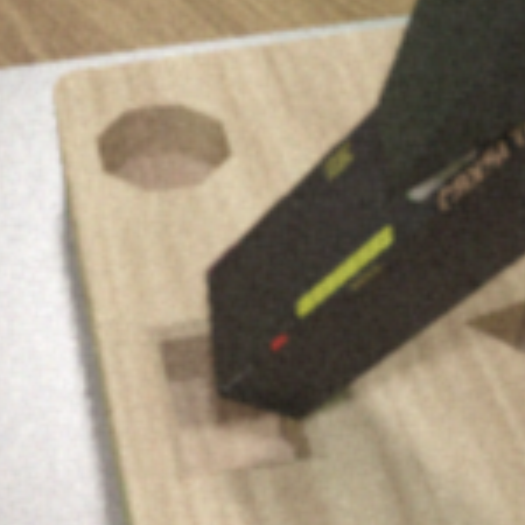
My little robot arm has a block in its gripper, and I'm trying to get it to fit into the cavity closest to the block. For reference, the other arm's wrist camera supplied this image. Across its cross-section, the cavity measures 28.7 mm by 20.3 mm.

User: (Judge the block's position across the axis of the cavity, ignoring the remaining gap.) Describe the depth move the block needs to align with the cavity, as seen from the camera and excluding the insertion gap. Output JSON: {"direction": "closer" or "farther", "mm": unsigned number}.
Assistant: {"direction": "closer", "mm": 3.8}

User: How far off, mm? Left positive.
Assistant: -2.4 mm

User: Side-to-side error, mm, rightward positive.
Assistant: 2.4 mm

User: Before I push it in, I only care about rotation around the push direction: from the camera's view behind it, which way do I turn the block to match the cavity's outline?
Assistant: Counterclockwise

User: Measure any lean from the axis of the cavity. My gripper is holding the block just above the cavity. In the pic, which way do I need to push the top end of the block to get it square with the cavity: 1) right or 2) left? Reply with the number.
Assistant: 2
